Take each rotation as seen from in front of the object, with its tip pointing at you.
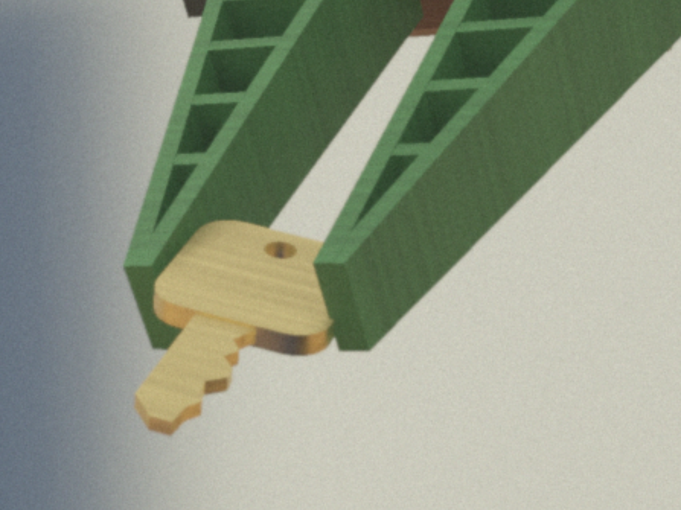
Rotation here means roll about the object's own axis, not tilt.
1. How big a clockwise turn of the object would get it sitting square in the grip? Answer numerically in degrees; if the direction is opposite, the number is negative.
-18
